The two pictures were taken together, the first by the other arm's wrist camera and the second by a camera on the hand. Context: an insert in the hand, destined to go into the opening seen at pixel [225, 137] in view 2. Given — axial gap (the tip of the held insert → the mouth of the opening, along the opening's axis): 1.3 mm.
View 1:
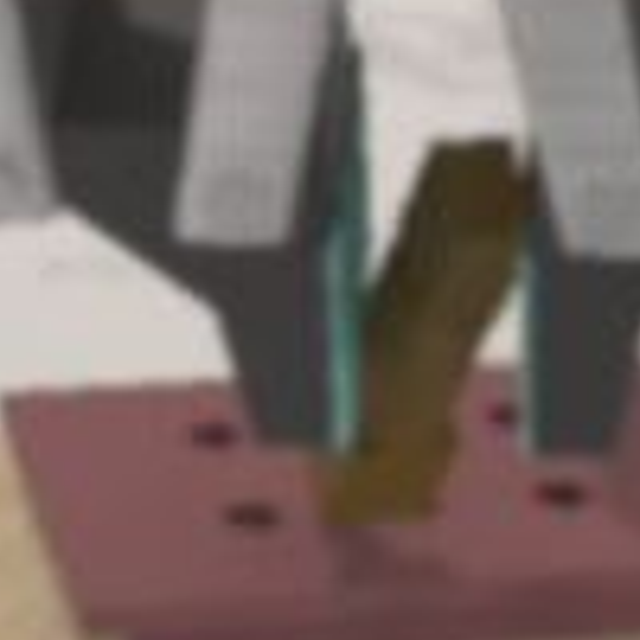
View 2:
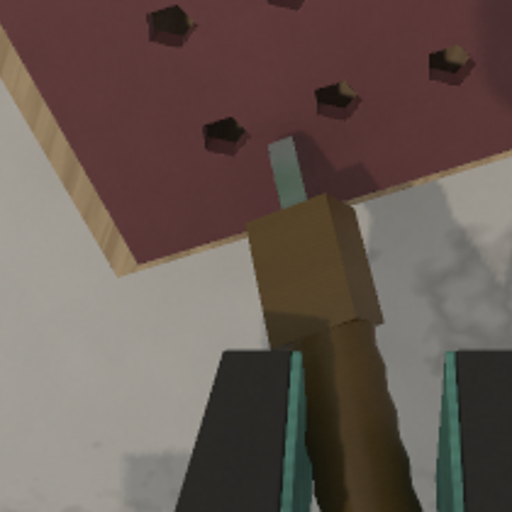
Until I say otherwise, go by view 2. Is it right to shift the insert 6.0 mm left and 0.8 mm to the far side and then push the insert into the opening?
No. Swing the insert's rear end 18 degrees left and 32 degrees to the near side, pivoting on its tip. Twist it 2 degrees clockwise, as seen from its rear end. Then make that move, and guide it straight in.
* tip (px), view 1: x=337, y=505
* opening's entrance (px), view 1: x=254, y=516
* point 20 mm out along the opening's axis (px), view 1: x=259, y=263
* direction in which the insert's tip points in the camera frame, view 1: [-0.34, 0.39, 0.86]
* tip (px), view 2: x=285, y=143
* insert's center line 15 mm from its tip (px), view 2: x=323, y=307
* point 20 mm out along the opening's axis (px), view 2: x=201, y=308
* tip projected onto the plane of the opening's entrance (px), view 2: x=285, y=134
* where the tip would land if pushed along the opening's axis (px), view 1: x=337, y=521
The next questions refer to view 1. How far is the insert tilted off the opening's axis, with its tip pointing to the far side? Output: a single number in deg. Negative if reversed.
34
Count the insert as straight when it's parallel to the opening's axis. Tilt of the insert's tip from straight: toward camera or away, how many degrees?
Away, 34°
